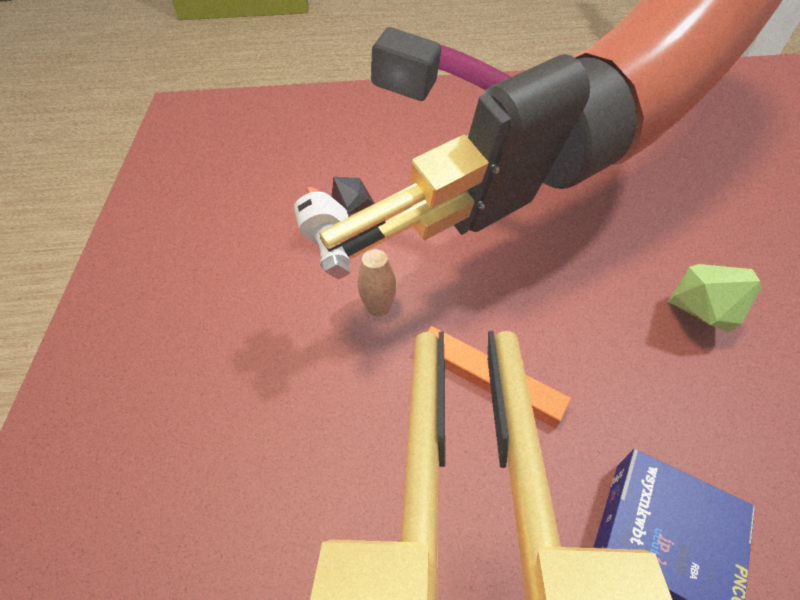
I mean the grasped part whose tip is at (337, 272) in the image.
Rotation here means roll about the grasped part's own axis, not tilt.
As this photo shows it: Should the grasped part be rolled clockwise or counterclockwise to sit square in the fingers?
Clockwise

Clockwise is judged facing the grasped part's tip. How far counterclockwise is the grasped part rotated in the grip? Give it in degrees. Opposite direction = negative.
29

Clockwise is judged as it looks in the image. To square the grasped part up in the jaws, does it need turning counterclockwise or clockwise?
Clockwise

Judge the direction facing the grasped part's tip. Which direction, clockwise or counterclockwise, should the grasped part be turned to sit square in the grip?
Clockwise
